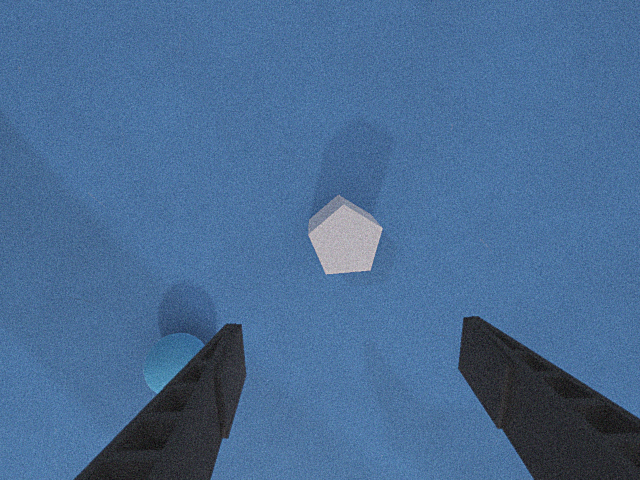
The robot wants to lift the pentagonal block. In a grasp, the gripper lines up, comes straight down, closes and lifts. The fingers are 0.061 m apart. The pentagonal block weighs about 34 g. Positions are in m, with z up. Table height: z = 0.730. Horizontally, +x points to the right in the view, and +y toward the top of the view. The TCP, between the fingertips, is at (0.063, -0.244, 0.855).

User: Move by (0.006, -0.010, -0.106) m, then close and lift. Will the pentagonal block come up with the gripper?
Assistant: Yes.

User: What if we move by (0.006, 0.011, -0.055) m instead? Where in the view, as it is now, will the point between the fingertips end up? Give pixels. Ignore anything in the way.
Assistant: (352, 250)

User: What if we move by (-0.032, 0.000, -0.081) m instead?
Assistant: (271, 257)
